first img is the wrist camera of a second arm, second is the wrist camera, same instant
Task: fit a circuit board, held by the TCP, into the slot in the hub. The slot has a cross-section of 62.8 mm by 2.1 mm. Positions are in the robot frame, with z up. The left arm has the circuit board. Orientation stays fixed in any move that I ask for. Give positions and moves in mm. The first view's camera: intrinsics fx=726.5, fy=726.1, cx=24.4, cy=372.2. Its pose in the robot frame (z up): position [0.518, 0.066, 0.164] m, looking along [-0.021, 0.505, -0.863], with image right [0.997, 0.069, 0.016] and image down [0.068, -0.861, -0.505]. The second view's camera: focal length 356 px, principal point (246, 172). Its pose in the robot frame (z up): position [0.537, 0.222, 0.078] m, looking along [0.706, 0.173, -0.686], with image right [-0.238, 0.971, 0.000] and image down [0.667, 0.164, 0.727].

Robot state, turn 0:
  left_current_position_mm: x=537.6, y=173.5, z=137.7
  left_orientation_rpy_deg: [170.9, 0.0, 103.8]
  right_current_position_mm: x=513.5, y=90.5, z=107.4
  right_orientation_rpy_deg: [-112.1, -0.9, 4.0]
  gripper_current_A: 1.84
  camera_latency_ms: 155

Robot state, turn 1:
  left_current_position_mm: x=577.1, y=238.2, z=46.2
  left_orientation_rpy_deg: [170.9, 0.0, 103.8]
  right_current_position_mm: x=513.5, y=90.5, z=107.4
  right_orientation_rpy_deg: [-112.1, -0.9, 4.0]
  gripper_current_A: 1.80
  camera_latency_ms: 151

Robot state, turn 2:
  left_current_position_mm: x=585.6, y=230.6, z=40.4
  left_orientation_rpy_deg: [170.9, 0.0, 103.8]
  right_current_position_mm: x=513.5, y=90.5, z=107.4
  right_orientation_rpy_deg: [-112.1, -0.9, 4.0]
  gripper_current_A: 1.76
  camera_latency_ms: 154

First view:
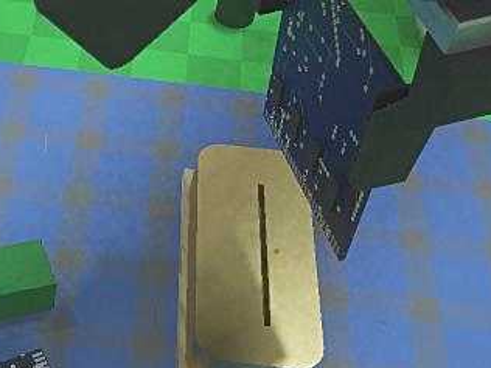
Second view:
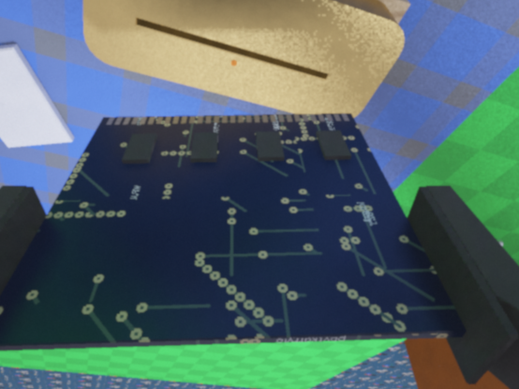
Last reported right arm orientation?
[-112.1, -0.9, 4.0]
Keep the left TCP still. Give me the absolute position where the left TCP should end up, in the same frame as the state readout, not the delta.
x=585.6, y=230.6, z=40.4
